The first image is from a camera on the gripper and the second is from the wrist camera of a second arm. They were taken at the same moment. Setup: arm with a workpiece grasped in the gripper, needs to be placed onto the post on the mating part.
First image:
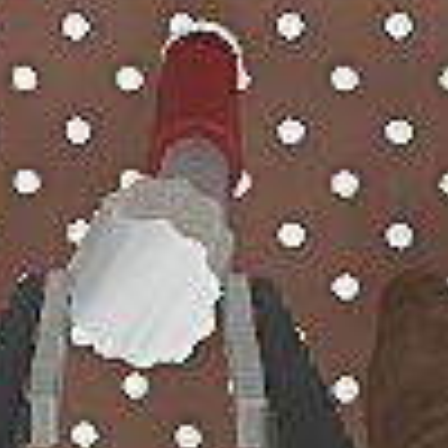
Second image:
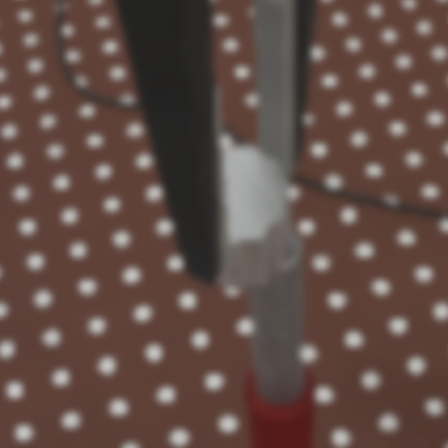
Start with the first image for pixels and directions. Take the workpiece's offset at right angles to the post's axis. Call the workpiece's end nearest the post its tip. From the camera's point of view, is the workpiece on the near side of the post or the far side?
The near side.

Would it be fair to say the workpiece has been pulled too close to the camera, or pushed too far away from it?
pulled

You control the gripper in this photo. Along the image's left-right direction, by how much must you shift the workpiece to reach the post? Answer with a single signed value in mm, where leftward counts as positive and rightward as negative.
-2.8 mm

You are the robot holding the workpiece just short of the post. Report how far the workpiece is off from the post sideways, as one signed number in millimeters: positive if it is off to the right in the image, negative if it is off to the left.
-2.8 mm

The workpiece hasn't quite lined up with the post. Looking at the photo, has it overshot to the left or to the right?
It has overshot to the left.

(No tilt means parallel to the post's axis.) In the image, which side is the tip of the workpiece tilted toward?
Right

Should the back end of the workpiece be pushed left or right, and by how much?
Right, 6°
